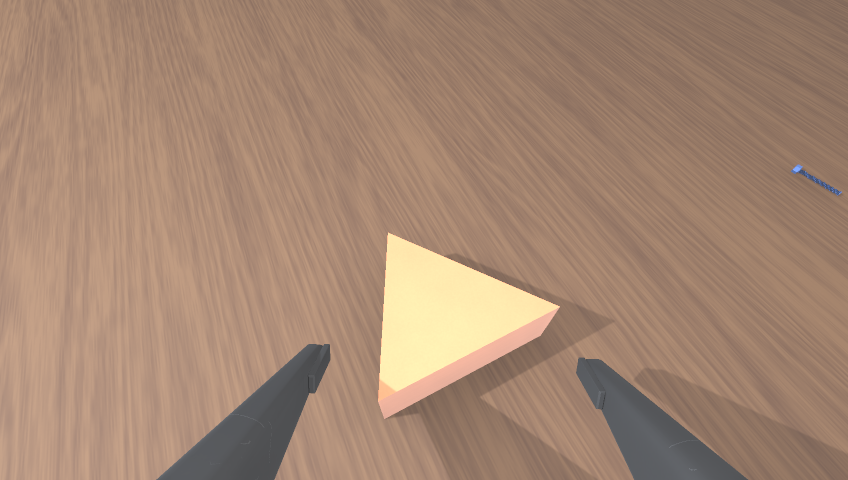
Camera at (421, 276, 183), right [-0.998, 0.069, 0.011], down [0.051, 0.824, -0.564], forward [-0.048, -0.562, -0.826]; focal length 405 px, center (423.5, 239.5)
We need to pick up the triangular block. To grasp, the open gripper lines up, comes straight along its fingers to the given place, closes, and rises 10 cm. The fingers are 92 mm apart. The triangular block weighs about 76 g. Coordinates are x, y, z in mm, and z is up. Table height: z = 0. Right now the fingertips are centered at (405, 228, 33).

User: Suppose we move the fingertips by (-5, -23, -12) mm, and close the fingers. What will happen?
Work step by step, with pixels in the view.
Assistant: Open fingertips: (351, 309) and (564, 320)
Their height above the table: 21 mm
Way in: clear.
The fingers overlap it by 21 mm from their tips.
Width at the pads: 71 mm
Once gripped, the pads press on it head-on.
Weight: about 76 g
Center of mass: (440, 322)
The pads can hold that.
Answer: It's held firmly, and lifts cleanly.

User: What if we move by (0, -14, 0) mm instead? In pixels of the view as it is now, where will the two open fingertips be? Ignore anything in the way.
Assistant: (332, 316) and (566, 328)
